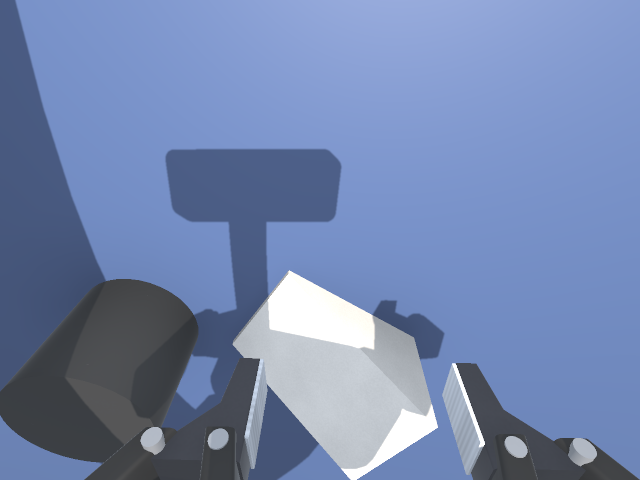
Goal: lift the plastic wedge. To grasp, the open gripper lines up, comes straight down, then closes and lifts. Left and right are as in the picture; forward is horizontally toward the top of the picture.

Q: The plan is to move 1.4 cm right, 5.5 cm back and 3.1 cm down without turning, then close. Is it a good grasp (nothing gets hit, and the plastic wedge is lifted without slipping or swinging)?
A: No
